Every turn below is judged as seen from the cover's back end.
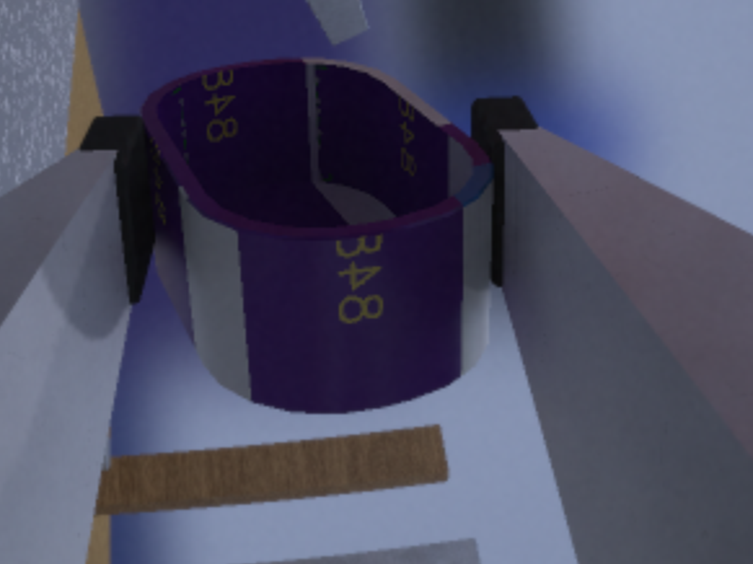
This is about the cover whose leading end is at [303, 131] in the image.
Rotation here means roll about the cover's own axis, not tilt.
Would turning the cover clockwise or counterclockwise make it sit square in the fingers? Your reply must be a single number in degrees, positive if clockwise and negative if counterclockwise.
-19
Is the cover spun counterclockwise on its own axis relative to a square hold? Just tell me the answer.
no
